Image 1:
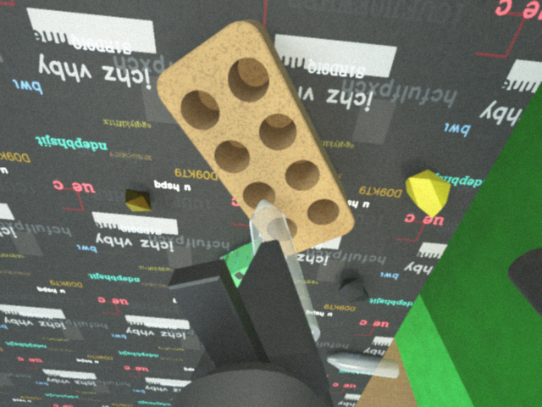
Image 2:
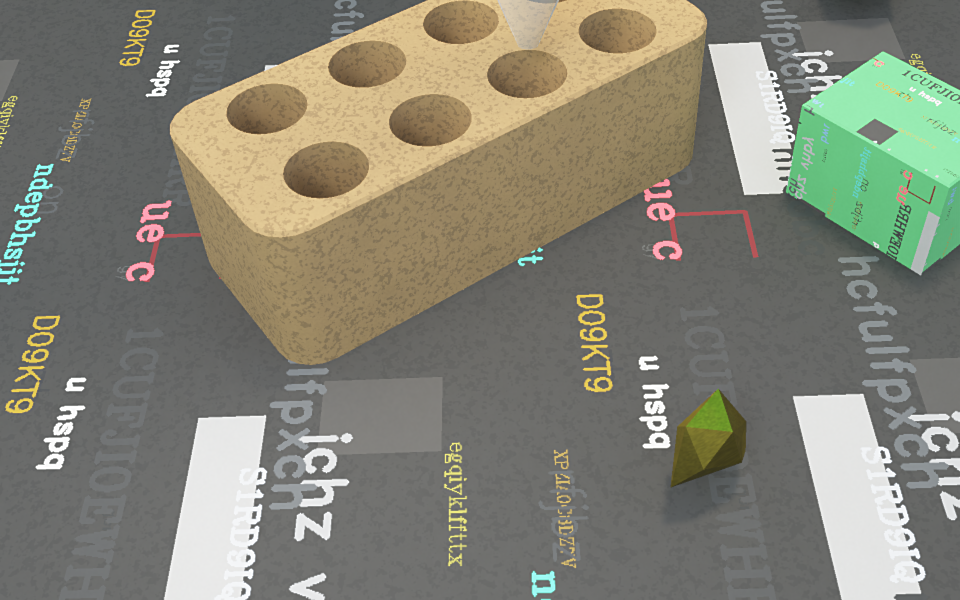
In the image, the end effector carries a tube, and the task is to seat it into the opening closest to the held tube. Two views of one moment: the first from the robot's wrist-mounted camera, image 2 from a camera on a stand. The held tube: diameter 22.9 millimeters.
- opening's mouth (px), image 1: (259, 196)
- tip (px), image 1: (263, 203)
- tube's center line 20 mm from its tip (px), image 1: (267, 221)
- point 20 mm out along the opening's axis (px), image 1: (256, 212)
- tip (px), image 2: (528, 45)
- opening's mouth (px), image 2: (527, 73)
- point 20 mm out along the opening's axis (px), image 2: (525, 14)
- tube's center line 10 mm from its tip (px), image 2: (528, 12)
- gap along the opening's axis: 7 mm
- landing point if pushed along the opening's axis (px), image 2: (528, 66)
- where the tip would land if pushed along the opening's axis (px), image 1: (264, 197)

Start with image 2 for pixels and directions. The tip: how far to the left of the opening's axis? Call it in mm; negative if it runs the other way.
0

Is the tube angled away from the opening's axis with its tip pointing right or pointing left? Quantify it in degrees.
1 degree left

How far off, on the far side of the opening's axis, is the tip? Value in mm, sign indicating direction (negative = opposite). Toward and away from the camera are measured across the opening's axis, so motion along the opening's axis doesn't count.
4

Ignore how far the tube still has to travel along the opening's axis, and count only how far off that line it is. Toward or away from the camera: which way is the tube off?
Away from the camera

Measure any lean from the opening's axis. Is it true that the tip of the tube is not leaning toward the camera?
No

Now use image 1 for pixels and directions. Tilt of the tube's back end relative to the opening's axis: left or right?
right

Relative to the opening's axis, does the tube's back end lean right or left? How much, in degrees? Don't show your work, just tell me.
11 degrees right
